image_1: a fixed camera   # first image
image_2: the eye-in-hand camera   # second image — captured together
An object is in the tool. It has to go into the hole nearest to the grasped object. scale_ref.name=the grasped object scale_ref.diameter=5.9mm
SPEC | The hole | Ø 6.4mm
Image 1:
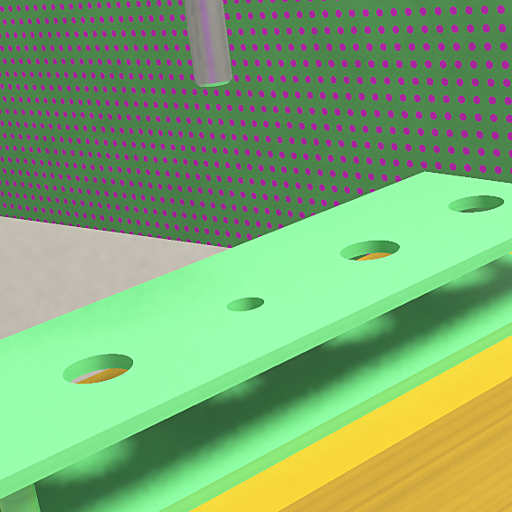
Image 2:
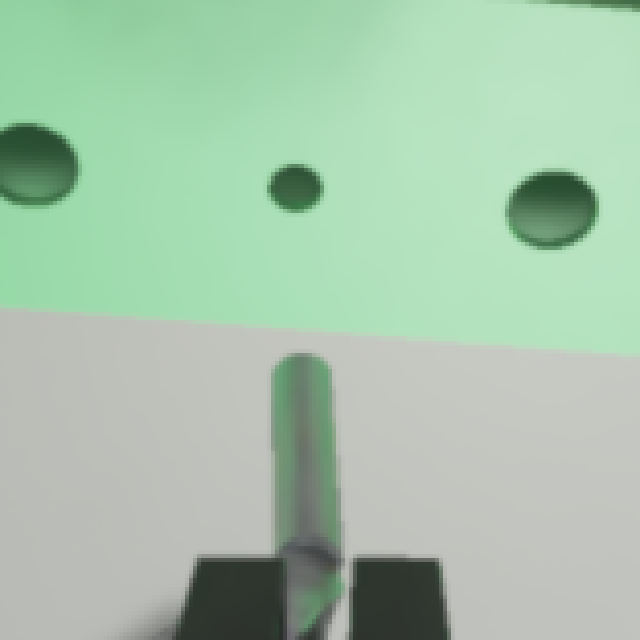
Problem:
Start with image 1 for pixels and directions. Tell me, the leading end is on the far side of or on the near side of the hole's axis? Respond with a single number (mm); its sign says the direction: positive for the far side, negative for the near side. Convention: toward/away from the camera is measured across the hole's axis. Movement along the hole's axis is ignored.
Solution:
1.3
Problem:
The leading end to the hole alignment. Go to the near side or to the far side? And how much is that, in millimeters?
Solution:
Near side, 1.3 mm
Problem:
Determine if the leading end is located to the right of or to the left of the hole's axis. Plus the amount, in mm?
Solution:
Right, 0.5 mm
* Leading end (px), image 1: [214, 84]
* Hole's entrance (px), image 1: [245, 304]
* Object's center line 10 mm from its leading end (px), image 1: [205, 20]
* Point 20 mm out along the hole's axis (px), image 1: [227, 188]
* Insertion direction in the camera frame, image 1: [0.14, 0.94, 0.32]
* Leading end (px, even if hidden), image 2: [301, 374]
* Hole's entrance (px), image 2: [295, 188]
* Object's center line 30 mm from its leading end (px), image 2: [309, 586]
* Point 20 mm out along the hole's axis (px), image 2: [292, 285]
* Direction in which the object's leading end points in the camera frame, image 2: [-0.10, -0.51, 0.85]
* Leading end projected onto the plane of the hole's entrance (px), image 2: [306, 183]
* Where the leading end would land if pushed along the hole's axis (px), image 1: [247, 301]
